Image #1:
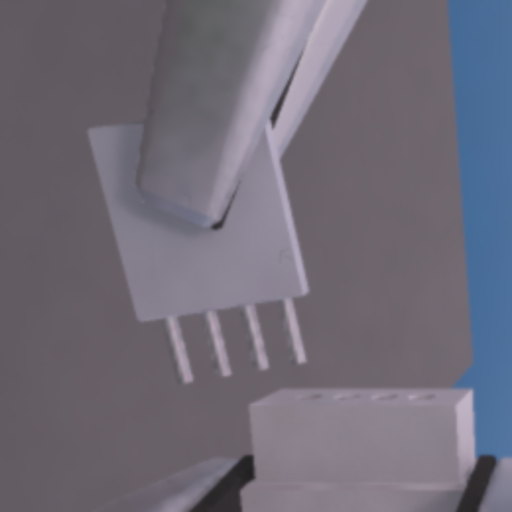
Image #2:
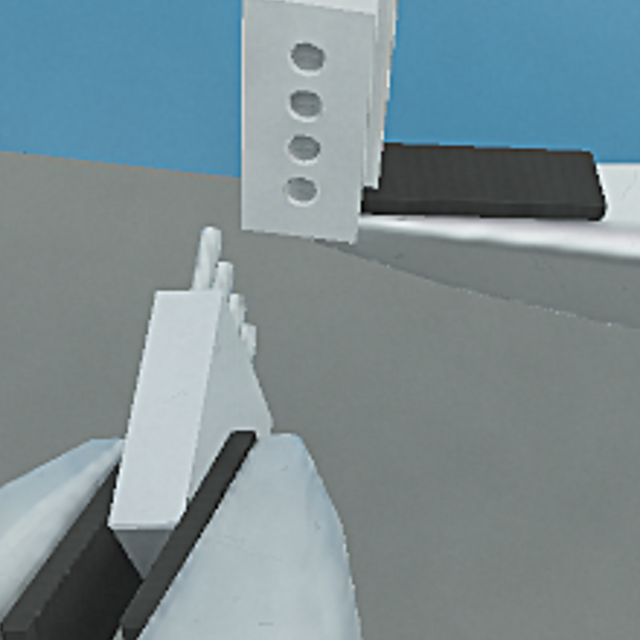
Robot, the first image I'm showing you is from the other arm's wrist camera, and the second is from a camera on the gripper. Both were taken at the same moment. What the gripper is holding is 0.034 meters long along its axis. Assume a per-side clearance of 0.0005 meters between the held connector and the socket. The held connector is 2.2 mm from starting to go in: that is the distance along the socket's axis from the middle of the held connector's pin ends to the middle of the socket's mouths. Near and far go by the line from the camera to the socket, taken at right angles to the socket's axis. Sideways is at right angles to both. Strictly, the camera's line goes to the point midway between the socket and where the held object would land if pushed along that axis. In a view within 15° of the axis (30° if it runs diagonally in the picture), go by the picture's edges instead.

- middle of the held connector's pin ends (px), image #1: (242, 372)
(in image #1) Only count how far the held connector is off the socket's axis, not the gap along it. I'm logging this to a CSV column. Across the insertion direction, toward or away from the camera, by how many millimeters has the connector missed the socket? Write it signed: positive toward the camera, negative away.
-13
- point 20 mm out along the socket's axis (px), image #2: (279, 270)
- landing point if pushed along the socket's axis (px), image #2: (233, 270)
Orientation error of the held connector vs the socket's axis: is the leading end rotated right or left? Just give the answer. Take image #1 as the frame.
right
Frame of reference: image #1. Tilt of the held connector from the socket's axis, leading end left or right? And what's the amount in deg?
8° right
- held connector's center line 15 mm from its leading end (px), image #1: (216, 265)
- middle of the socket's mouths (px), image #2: (304, 128)
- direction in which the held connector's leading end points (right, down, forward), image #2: [-0.02, -0.82, 0.57]
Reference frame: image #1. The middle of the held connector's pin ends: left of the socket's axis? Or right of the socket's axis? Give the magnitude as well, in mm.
16 mm left
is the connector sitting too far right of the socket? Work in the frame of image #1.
no
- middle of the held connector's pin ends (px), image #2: (230, 284)
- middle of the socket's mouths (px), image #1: (365, 396)
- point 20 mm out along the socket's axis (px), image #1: (355, 245)
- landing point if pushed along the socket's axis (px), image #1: (244, 387)
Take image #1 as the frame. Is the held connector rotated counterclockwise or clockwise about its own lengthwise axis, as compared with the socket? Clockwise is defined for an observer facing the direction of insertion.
counterclockwise
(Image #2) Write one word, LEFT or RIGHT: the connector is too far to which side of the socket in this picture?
LEFT
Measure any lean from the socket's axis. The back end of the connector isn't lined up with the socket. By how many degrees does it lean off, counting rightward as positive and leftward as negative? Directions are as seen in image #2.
+2°
